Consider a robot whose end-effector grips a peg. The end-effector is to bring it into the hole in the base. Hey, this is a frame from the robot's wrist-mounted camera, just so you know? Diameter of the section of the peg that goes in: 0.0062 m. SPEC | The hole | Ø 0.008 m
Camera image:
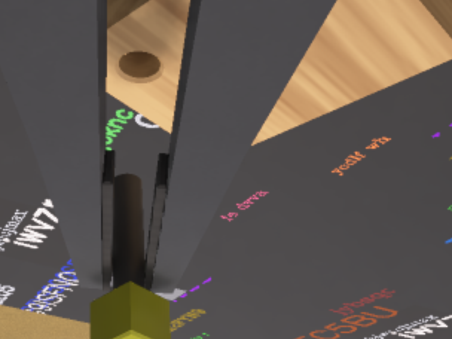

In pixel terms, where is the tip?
(126,183)
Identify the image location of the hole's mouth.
(139,67)
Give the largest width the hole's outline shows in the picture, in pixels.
42
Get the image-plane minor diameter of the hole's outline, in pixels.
27
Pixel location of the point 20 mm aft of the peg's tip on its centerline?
(128,273)
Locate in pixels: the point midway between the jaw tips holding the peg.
(127,279)
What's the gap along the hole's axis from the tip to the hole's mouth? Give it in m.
0.0210 m
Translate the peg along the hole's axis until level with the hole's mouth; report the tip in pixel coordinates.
(133,87)
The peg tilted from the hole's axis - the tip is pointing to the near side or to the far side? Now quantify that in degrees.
9° to the far side
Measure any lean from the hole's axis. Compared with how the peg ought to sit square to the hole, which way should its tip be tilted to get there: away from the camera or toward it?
Toward it
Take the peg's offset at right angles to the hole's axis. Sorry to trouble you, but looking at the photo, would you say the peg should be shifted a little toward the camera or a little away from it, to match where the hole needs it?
toward
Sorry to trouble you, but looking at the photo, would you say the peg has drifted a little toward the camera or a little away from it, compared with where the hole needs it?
away
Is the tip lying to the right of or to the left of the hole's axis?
left
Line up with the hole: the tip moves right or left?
right
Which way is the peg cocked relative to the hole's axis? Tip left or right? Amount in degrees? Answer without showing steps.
5° left
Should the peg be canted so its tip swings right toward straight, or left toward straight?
Right
